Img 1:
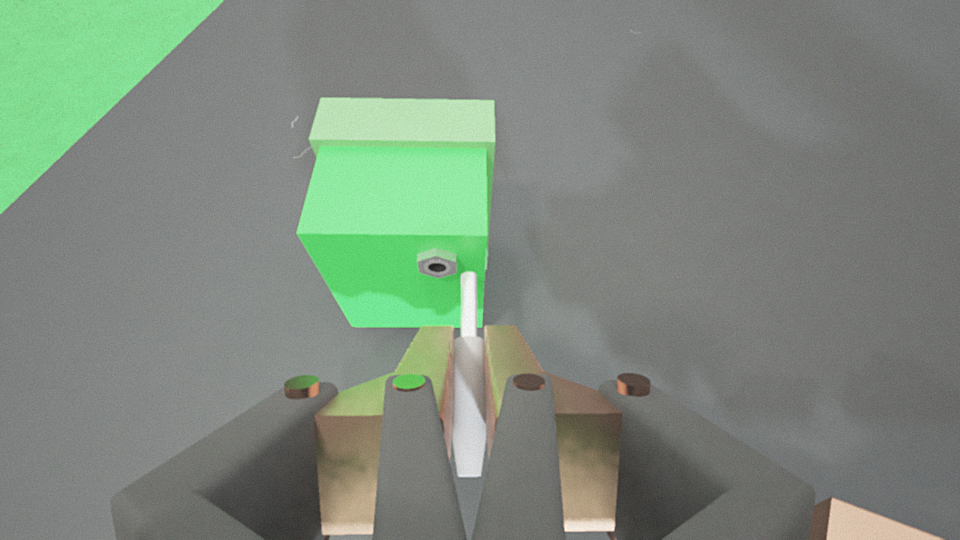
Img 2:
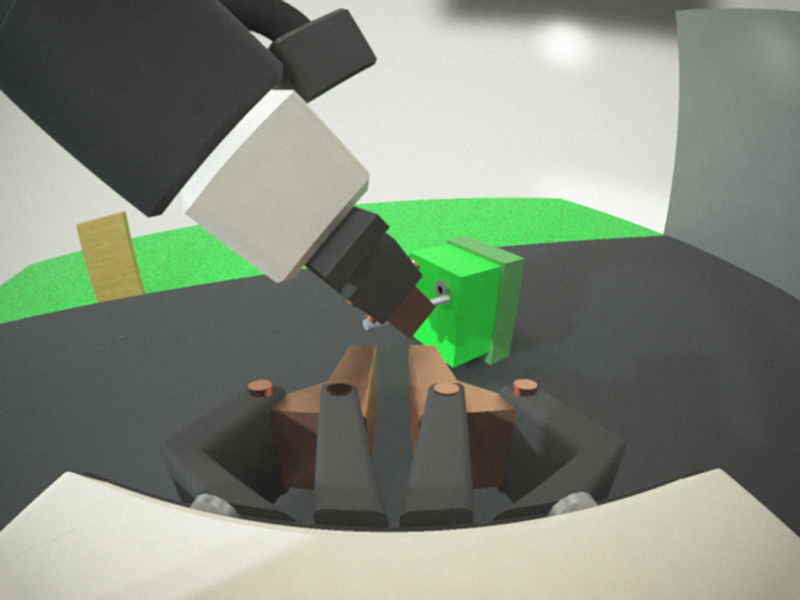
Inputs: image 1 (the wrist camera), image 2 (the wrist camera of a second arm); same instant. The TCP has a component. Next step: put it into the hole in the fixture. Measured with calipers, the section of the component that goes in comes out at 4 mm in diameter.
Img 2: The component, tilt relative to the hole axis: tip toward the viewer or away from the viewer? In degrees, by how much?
0°
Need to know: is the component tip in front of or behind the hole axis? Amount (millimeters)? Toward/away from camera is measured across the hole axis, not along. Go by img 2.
In front, 6 mm
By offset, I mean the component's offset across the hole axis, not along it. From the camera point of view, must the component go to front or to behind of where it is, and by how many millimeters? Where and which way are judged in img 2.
To behind, 6 mm
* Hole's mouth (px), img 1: (437, 267)
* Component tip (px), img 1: (469, 274)
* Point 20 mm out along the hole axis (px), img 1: (432, 342)
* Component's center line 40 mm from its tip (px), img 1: (469, 442)
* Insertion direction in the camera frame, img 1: [0.00, -0.86, 0.51]
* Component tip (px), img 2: (448, 298)
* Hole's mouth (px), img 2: (440, 289)
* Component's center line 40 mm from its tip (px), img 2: (377, 321)
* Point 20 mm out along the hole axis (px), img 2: (407, 299)
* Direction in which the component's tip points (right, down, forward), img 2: [0.84, -0.25, 0.47]
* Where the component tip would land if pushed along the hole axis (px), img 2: (450, 297)
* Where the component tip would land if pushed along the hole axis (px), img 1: (469, 270)
